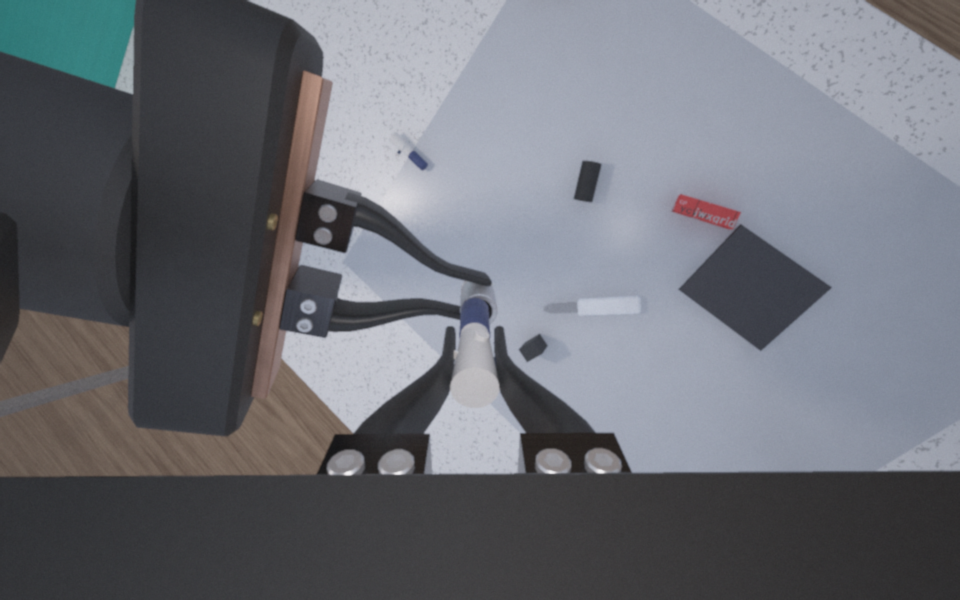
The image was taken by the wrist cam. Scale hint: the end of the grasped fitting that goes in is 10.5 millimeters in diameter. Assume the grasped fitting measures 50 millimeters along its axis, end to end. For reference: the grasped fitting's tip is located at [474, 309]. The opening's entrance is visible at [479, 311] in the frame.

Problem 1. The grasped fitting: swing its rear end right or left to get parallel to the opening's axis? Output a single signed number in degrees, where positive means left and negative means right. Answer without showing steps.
-1.3
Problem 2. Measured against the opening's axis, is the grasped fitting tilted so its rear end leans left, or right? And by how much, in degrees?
1.3 deg left
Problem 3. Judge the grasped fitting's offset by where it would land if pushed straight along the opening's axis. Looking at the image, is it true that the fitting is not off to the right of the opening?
Yes
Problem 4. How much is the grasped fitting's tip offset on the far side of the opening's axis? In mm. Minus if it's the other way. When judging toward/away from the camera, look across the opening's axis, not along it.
-2.7
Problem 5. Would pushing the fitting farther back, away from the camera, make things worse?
No
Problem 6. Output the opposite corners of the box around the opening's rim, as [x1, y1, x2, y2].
[465, 299, 492, 324]
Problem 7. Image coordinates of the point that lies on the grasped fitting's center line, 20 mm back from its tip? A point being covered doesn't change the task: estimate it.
[474, 334]
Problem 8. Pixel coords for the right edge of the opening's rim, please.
[492, 310]
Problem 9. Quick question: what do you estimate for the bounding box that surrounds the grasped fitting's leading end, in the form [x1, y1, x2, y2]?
[461, 297, 487, 321]
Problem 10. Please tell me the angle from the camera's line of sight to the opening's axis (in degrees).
25.1
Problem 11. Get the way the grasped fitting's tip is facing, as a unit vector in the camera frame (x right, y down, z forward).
[-0.01, -0.40, 0.92]
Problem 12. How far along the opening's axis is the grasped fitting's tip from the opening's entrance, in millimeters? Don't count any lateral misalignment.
3.7 mm
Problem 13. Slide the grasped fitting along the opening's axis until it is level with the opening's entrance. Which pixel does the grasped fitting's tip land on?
[474, 305]
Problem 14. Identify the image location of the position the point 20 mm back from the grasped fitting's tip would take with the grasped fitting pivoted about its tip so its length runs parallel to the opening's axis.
[476, 334]
